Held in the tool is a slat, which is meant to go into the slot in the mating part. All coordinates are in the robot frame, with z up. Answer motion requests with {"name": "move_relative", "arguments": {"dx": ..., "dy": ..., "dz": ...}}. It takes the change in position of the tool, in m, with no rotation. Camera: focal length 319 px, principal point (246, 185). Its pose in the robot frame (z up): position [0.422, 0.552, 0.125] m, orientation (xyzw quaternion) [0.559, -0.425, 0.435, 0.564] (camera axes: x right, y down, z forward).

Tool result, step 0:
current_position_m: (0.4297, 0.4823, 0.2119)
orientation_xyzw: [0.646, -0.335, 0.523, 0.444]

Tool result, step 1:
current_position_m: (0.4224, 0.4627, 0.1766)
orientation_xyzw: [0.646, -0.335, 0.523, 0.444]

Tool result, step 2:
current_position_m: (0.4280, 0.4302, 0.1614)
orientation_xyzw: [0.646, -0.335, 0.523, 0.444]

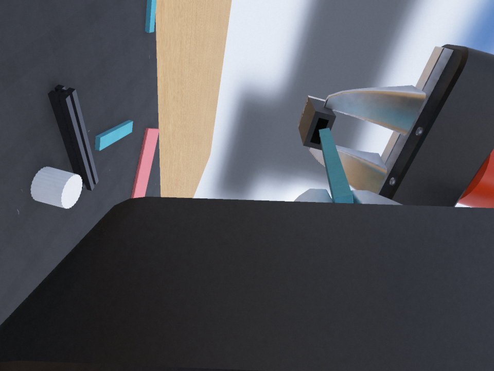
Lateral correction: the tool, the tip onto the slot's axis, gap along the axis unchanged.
{"name": "move_relative", "arguments": {"dx": 0.0005, "dy": 0.0004, "dz": -0.0019}}
